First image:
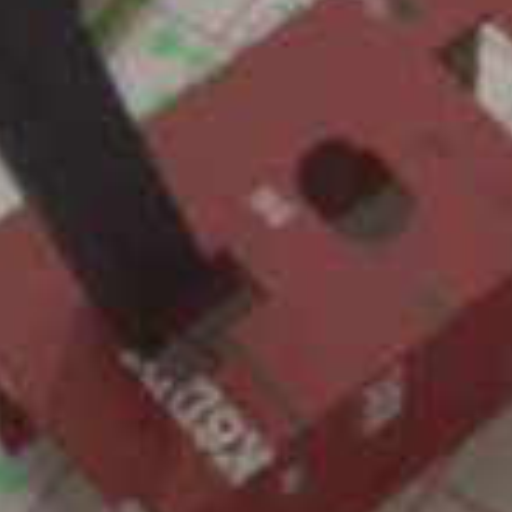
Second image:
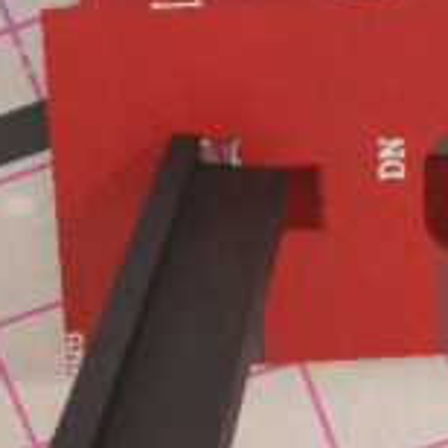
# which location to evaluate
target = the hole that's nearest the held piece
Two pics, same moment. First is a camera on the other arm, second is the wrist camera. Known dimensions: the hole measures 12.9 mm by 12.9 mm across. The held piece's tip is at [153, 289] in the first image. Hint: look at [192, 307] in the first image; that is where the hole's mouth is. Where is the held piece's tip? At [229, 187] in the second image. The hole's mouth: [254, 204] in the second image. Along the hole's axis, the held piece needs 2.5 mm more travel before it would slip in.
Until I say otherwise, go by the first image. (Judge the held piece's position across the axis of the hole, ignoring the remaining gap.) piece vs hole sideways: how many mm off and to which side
3.8 mm, left
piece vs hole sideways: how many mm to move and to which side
3.8 mm, right
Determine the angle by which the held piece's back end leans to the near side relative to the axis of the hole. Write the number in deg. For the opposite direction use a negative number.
9
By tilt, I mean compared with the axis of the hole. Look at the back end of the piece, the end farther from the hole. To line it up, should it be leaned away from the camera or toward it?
Away
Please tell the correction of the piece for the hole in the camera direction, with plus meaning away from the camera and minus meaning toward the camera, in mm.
-1.2 mm
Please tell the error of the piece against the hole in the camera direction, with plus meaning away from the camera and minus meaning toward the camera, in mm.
+1.2 mm
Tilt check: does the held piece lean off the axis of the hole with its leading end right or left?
right
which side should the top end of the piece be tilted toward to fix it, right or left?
right
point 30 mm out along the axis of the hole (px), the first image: [178, 161]
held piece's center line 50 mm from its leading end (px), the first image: [54, 116]
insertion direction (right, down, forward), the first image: [-0.03, 0.46, 0.89]
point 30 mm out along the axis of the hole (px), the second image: [279, 348]
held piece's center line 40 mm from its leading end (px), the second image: [158, 420]
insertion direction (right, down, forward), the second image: [0.00, -0.28, 0.96]
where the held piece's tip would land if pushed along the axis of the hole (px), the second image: [228, 177]
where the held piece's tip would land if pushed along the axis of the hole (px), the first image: [155, 301]
